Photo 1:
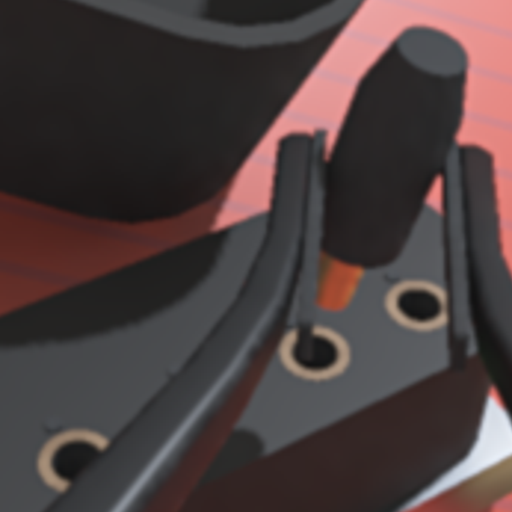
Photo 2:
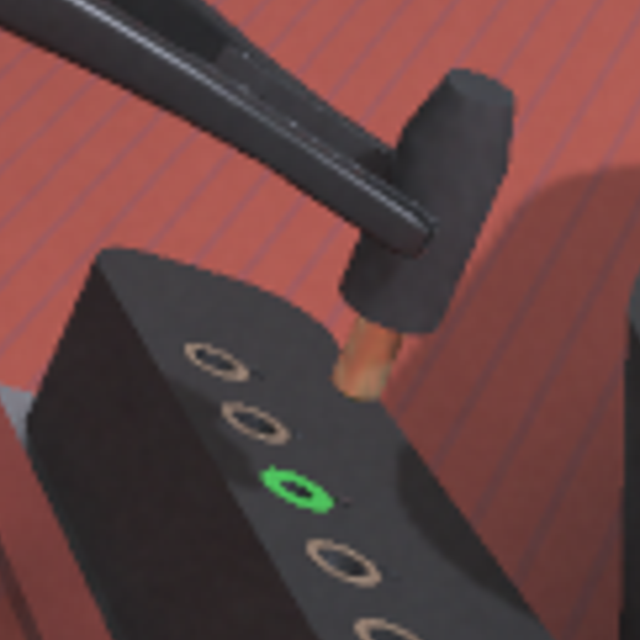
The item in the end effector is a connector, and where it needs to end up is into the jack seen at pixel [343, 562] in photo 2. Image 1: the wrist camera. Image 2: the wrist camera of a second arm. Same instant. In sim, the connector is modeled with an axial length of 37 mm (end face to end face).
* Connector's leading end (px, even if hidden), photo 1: (326, 295)
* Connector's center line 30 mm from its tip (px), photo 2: (457, 145)
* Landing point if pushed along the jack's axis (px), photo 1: (312, 396)
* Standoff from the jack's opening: 0.0175 m
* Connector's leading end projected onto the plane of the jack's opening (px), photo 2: (286, 532)
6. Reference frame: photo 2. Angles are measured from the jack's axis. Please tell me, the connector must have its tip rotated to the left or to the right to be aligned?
To the left.
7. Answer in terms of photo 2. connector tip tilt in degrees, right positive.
2.2
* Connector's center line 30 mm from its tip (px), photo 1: (411, 99)
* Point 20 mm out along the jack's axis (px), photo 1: (329, 236)
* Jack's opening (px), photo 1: (314, 352)
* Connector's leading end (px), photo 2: (353, 390)
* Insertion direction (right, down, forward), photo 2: [-0.39, 0.86, 0.32]
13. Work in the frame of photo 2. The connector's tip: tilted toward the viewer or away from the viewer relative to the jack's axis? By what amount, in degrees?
Away, 11.0°
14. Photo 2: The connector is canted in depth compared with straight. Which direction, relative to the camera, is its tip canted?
Away from the camera
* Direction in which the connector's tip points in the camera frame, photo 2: [-0.32, 0.81, 0.49]
